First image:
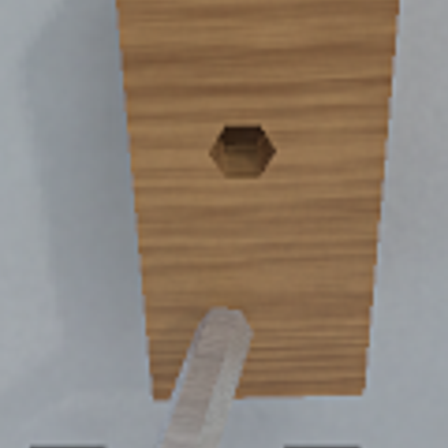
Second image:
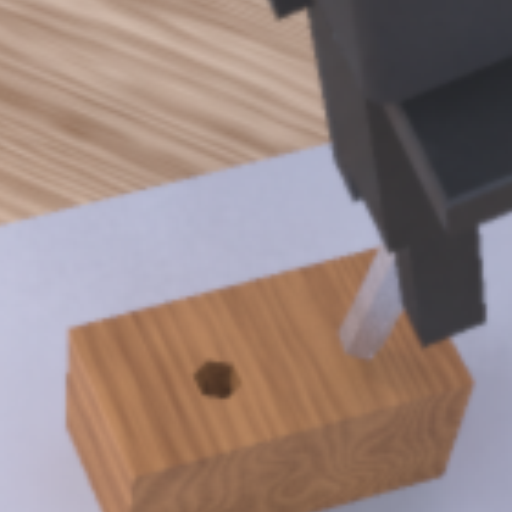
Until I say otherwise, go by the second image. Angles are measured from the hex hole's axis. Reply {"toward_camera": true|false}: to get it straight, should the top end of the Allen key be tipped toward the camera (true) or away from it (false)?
{"toward_camera": false}
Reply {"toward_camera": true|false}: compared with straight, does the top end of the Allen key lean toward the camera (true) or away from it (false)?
{"toward_camera": true}
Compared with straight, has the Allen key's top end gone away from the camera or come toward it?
Toward
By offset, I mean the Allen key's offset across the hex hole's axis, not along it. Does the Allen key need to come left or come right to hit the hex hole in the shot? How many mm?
Left, 21.4 mm
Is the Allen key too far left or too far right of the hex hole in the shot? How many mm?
Right, 21.4 mm
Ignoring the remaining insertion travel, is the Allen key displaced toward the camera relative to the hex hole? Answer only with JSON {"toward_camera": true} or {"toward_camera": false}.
{"toward_camera": false}
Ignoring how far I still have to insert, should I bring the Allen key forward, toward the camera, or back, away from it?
I should bring it forward.
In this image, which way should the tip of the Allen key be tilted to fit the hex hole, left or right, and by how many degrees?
Right, 6 degrees
